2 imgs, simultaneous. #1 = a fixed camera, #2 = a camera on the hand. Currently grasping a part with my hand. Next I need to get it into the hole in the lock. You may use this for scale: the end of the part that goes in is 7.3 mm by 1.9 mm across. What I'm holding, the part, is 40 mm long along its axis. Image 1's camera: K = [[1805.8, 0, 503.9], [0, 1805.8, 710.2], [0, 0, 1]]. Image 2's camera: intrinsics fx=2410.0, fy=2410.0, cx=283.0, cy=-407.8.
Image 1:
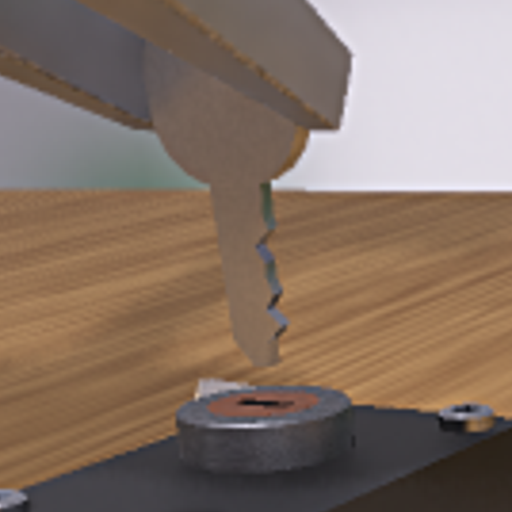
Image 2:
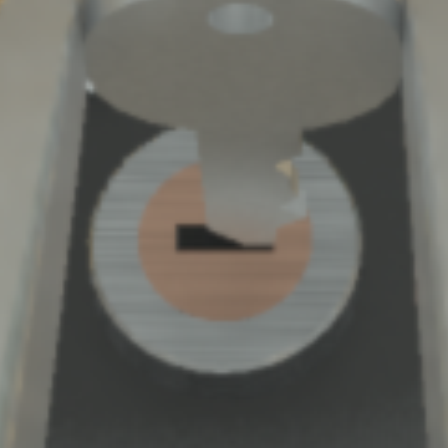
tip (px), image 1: [267, 364]
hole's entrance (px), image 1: [263, 403]
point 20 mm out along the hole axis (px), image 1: [246, 229]
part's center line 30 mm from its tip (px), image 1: [227, 92]
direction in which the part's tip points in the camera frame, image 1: [0.09, 0.90, 0.42]
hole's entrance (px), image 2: [225, 238]
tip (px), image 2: [259, 231]
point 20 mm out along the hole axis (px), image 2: [217, 108]
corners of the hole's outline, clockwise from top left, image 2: [176, 224], [274, 224], [274, 251], [174, 251]
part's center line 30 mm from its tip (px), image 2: [244, 44]
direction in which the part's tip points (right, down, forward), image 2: [0.02, 0.61, 0.79]
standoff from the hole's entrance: 5.1 mm
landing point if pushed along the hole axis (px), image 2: [260, 262]
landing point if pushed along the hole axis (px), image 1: [271, 409]
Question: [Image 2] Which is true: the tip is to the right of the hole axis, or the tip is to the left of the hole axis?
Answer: right
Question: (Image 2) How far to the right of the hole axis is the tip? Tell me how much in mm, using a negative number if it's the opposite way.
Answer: 2.6
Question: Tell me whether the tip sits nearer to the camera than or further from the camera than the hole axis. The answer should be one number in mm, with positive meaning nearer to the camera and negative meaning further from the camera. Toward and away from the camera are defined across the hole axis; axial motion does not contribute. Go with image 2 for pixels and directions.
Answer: 2.1
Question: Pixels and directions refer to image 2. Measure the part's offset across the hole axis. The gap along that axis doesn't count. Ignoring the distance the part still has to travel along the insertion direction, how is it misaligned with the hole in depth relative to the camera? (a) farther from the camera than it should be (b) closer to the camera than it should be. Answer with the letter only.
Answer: b
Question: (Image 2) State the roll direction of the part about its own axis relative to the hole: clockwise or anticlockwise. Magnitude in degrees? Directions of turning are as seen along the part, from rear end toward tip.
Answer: anticlockwise, 1°
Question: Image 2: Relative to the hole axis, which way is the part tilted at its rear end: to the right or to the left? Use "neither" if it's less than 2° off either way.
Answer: neither
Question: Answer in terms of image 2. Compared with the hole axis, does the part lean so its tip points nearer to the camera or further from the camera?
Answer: further
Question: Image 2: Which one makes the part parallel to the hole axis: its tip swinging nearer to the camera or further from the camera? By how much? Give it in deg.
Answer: nearer, 3°
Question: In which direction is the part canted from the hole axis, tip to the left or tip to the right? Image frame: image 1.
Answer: right
